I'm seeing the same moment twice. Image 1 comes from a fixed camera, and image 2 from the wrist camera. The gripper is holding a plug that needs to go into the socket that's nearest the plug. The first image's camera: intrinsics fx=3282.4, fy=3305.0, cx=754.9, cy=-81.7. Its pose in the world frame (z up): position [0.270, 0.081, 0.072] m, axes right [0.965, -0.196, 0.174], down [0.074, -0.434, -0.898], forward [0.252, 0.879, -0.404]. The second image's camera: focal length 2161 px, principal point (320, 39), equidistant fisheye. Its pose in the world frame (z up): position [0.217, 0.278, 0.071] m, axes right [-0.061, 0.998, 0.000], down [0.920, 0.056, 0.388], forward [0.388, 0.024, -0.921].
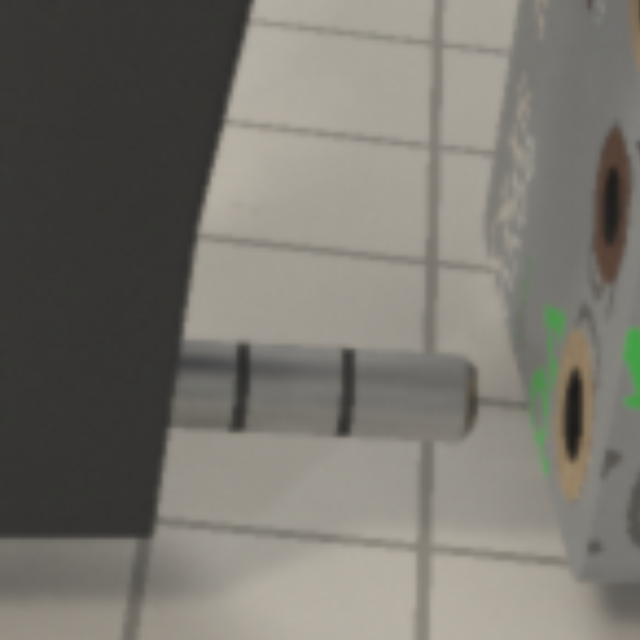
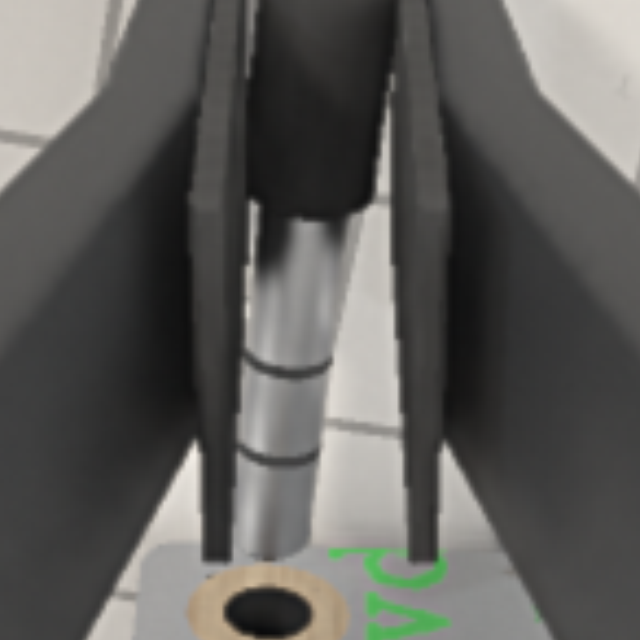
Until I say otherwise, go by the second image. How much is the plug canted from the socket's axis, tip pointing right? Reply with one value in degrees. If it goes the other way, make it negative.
-3
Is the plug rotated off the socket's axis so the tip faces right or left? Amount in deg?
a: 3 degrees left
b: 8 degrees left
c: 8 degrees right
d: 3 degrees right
a
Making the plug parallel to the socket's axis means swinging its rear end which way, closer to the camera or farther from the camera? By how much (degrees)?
closer, 1 degree
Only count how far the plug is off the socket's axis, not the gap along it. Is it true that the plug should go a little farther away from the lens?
Yes
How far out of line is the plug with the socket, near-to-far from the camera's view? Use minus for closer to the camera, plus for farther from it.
-1.3 mm
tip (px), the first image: (474, 399)
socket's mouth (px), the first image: (574, 414)
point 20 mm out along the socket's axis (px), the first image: (303, 406)
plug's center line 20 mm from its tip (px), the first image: (196, 384)
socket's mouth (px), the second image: (268, 613)
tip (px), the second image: (266, 543)
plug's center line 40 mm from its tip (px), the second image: (322, 53)
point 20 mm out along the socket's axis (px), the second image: (278, 397)
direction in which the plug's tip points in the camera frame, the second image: [-0.10, 0.92, 0.38]
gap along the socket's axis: 7.7 mm
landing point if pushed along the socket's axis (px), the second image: (262, 623)
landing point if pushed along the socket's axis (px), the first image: (577, 402)
